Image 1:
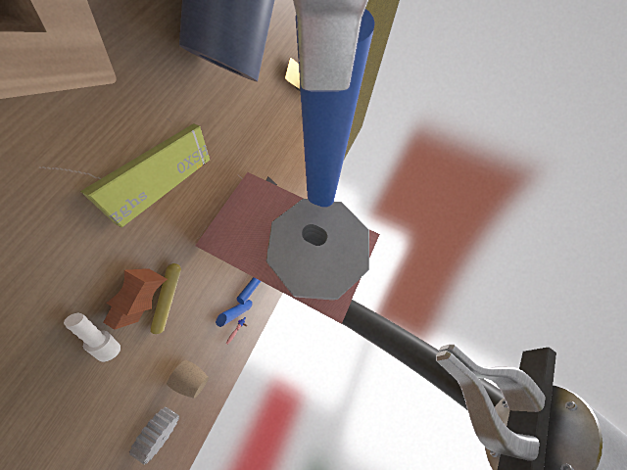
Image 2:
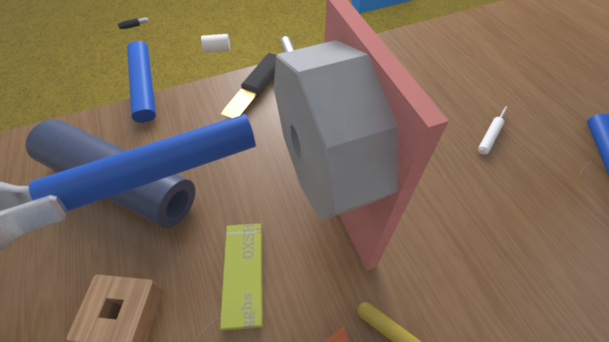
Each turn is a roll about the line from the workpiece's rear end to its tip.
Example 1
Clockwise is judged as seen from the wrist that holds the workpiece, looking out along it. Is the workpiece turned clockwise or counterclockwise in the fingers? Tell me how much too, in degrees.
Clockwise, 21°
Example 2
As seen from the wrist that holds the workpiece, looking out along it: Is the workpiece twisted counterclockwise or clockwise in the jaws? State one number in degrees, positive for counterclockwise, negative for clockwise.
-21
